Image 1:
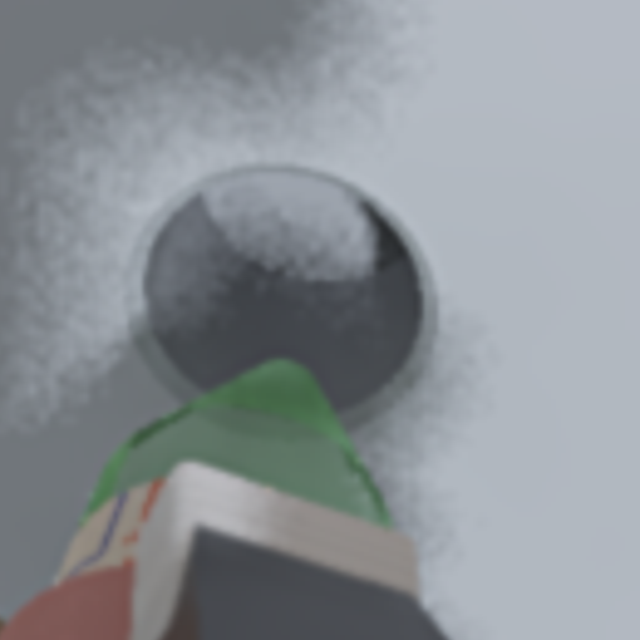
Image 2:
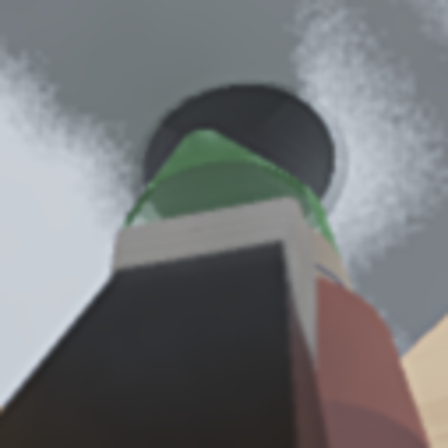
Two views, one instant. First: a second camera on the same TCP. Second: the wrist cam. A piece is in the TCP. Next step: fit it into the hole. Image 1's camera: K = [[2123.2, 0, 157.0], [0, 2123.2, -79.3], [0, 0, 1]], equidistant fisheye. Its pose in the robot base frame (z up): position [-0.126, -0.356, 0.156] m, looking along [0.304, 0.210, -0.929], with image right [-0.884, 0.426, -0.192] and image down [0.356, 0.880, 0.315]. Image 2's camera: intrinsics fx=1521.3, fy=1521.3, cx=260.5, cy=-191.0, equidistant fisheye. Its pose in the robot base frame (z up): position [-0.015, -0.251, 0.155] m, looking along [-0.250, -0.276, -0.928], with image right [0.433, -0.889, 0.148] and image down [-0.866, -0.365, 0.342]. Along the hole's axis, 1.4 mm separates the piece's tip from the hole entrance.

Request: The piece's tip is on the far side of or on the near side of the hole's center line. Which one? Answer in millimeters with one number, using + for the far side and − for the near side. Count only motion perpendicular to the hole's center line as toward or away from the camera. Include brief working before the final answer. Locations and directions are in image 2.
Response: Image 2: leading end at (202, 151), hole at (241, 173)
Image 1: leading end at (283, 389), hole at (279, 307)
Let g be the gap along the axis, d the offset away from image 2's camera, and s the offset to the right in image 2
s ≈ -3.1 mm
In image 2 it looks -3.0 mm out along the axis: 0.57 g + 0.82 d + 0.02 s = -3.0
In image 1 it looks 5.2 mm out along the axis: 0.5 g - 0.84 d - 0.23 s = 5.2
Solving: g = 1.4 mm, d = -4.5 mm
Answer: -4.5
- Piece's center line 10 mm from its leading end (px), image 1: (259, 472)
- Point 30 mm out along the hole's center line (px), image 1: (200, 570)
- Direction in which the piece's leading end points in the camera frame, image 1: [0.20, -0.34, 0.92]
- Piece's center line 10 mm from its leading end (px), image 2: (215, 209)
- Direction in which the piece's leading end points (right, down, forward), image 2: [-0.14, -0.32, 0.94]
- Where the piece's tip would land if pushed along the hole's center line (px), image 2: (201, 143)
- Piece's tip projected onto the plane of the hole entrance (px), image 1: (286, 378)
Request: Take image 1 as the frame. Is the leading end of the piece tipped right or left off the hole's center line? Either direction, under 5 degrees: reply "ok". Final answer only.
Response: ok
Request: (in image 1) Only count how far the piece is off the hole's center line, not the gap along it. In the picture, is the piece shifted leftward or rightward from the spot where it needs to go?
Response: It's shifted rightward.
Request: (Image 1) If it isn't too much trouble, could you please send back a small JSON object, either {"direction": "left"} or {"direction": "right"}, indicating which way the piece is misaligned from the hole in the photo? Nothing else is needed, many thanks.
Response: {"direction": "right"}
